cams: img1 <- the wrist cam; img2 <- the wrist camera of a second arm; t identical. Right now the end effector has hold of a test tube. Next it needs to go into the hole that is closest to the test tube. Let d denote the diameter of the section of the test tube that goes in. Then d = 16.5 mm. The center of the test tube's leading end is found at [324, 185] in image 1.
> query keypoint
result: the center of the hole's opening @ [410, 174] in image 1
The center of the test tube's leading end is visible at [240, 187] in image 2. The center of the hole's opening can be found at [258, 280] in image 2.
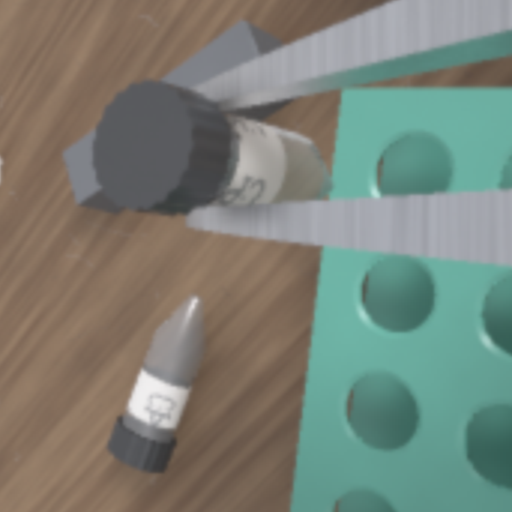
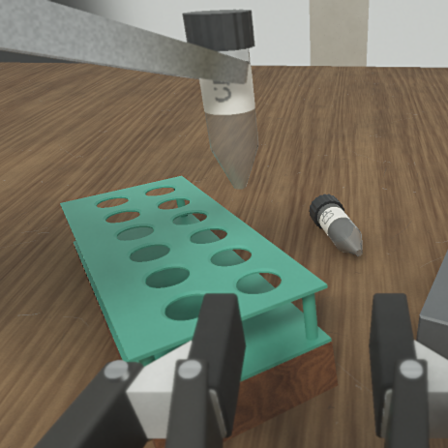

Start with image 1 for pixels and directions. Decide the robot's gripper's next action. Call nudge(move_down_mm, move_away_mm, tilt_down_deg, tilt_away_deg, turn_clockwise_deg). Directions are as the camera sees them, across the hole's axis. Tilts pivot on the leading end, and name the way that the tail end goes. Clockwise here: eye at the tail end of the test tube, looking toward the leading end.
nudge(-4.9, 0.0, 3, 0, 0)
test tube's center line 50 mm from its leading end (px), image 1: [163, 150]
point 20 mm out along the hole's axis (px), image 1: [367, 167]
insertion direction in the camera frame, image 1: [0.73, 0.01, 0.68]
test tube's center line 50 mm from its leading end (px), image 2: [220, 33]
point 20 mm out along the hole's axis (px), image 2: [251, 233]
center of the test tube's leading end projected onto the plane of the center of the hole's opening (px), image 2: [253, 275]
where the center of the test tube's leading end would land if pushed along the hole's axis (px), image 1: [406, 195]
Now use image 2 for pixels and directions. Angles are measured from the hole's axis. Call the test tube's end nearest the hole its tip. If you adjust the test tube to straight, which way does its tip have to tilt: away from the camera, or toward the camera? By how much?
Toward the camera, 3 degrees
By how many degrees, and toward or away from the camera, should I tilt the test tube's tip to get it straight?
3 degrees, toward the camera.
